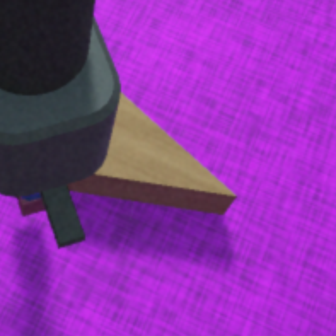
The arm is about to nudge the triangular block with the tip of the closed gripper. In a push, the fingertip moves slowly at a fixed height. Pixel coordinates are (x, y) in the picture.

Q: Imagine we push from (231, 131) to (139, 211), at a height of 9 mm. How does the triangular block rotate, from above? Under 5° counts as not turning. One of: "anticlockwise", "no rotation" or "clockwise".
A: clockwise
